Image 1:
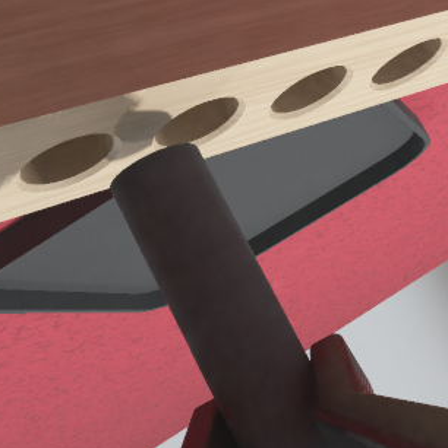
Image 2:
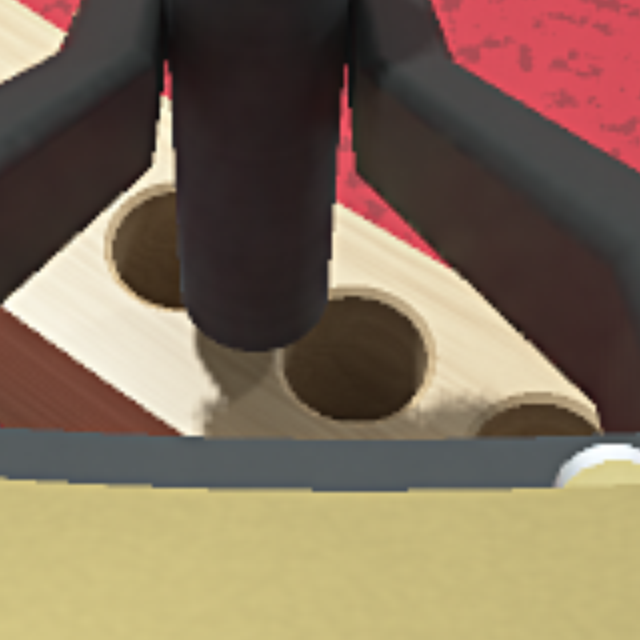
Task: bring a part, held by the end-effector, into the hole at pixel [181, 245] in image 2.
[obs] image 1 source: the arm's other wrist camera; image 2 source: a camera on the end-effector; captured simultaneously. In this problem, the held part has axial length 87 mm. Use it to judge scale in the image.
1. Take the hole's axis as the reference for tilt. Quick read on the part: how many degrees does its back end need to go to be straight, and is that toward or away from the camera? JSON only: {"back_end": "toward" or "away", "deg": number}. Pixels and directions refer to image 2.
{"back_end": "toward", "deg": 2}
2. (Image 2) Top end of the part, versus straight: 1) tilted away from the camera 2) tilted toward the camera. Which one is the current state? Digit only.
1
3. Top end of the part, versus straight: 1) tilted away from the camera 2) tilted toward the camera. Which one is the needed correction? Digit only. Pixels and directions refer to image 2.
2
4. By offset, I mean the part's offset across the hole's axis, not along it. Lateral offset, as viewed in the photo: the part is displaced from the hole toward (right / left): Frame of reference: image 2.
Right
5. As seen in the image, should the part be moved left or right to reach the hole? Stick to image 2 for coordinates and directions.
Left
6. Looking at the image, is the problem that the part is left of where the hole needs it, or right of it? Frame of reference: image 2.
It's right of it.
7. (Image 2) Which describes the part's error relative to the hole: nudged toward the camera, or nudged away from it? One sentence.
It's nudged toward the camera.
